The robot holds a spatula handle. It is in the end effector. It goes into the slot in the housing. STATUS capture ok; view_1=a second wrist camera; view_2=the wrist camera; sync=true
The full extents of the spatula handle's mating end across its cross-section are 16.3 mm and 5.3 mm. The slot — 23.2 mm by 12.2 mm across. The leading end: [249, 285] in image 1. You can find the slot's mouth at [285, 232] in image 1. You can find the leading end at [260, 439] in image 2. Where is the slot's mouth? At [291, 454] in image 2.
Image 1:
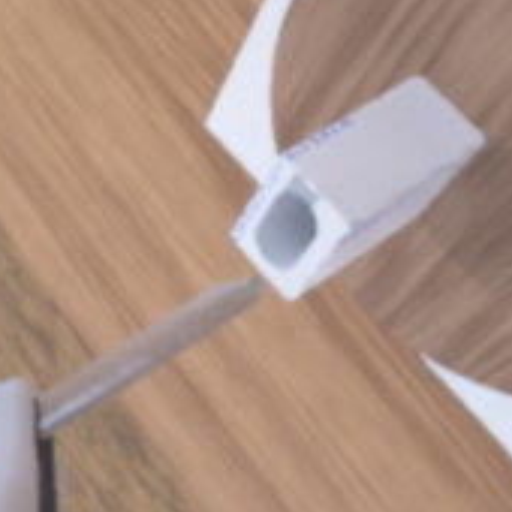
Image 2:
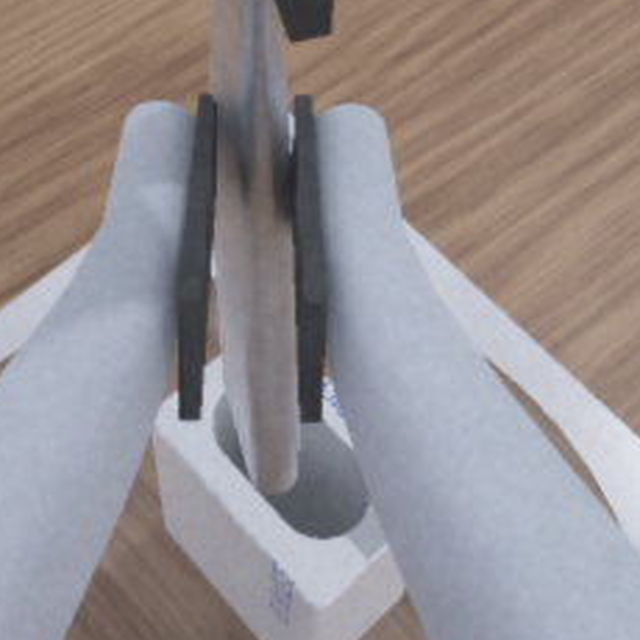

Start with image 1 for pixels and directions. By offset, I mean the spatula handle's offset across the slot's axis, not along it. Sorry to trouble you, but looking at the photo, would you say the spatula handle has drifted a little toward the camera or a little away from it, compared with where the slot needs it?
toward
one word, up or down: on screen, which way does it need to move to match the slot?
up
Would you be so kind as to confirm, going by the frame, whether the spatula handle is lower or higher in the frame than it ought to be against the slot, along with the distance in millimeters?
Lower, 5.3 mm
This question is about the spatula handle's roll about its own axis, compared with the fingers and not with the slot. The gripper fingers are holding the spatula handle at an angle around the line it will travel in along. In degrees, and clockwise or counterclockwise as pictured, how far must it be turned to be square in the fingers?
16 degrees, clockwise
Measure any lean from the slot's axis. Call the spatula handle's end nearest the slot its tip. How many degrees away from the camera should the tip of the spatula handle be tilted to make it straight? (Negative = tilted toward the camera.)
3°
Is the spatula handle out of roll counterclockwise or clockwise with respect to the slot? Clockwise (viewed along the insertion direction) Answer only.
clockwise
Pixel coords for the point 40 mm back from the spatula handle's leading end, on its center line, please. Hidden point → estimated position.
[93, 384]
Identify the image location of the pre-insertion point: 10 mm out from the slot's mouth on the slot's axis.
[251, 253]
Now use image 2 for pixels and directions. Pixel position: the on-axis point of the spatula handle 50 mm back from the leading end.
[252, 199]
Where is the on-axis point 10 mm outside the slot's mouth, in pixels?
[293, 425]
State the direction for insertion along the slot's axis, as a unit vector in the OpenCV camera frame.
[-0.02, 0.59, 0.80]
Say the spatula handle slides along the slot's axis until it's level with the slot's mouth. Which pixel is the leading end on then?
[258, 485]
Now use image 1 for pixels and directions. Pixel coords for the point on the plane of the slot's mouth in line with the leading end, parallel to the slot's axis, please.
[302, 251]
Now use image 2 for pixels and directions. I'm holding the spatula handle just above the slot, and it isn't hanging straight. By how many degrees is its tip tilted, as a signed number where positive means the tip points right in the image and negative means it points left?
2°
